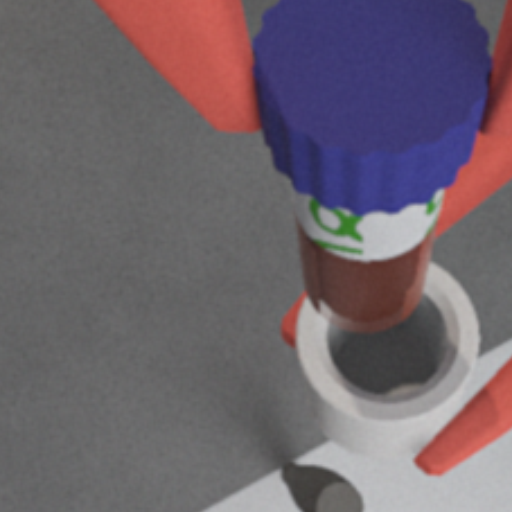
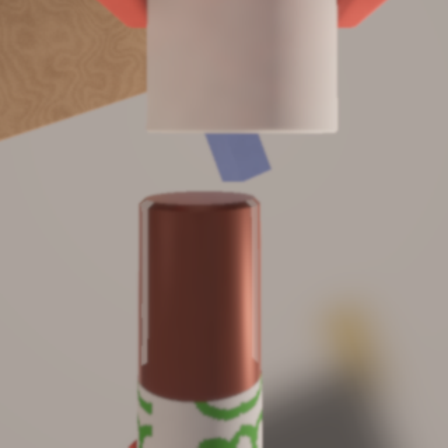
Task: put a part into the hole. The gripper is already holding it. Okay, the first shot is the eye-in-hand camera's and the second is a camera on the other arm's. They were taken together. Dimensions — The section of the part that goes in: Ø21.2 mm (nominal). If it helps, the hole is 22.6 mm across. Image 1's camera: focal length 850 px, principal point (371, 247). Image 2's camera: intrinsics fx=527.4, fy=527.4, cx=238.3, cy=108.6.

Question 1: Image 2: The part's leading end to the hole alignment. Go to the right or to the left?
Right

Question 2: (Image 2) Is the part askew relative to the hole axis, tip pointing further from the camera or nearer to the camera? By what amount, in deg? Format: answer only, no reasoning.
0°

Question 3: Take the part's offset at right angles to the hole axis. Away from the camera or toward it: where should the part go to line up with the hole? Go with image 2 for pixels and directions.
Away from it
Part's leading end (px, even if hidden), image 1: (364, 277)
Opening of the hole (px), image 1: (387, 332)
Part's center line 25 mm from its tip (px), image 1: (366, 208)
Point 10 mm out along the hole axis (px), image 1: (389, 312)
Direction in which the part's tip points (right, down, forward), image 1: [-0.02, 0.43, 0.90]
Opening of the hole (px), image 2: (241, 132)
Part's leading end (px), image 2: (200, 197)
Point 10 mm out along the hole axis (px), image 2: (241, 188)
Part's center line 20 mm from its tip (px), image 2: (200, 313)
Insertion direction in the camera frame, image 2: [0.00, -1.00, 0.04]
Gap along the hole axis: 11.3 mm
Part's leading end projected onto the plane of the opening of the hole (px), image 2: (200, 132)
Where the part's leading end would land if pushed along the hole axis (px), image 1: (363, 301)
